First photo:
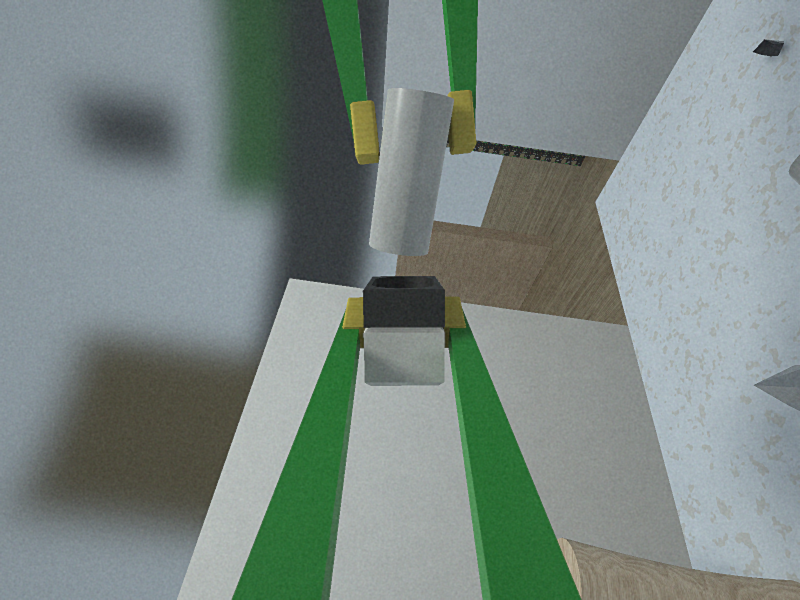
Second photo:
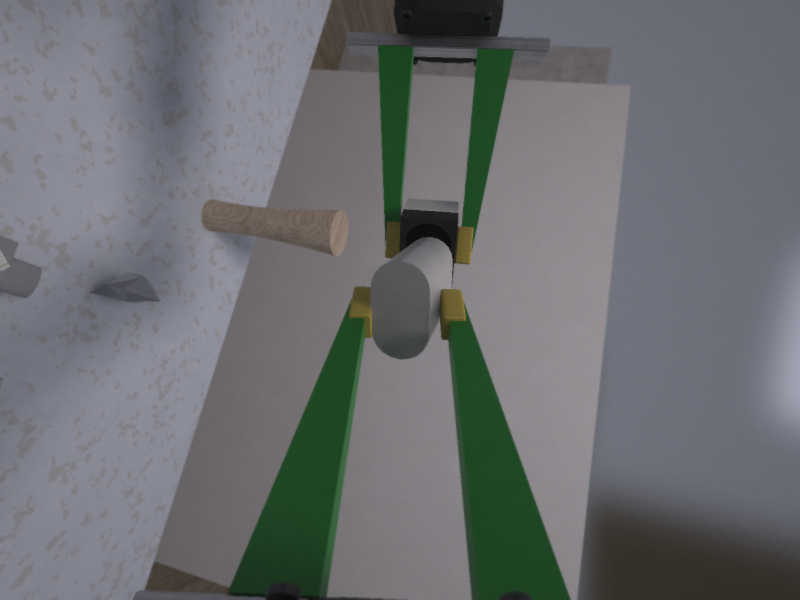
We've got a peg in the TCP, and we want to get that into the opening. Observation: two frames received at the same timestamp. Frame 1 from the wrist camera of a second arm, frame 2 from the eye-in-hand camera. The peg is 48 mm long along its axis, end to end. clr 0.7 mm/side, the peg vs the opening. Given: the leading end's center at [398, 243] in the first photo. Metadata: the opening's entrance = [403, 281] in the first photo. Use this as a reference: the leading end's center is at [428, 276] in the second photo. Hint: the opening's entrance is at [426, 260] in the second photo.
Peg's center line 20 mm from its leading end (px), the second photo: [418, 289]
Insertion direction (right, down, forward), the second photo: [0.12, -0.48, 0.87]
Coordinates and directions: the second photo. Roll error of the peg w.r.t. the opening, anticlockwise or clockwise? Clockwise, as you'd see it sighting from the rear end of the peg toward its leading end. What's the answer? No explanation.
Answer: Anticlockwise
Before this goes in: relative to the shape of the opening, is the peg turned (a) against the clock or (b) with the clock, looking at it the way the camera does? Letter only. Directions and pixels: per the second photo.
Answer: a
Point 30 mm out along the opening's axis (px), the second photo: [421, 290]
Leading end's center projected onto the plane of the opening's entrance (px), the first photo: [398, 281]
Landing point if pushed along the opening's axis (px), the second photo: [430, 264]
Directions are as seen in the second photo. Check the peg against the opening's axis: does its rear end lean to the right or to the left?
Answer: Left
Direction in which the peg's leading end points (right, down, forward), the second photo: [0.27, -0.30, 0.92]
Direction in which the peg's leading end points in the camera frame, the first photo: [-0.14, 0.93, 0.33]
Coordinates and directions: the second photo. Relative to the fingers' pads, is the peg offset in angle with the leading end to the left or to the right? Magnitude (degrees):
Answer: 13.9° right
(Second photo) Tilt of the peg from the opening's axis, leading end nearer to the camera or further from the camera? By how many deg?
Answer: 9.7° further
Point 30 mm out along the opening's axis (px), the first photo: [403, 196]
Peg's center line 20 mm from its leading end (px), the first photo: [406, 186]
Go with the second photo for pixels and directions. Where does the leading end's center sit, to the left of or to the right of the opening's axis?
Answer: Right
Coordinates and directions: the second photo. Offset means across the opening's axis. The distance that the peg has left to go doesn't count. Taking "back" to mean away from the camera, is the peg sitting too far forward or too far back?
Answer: too far back
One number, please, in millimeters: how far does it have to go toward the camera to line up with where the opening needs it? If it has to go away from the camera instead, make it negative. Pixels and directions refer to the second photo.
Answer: +1.2 mm
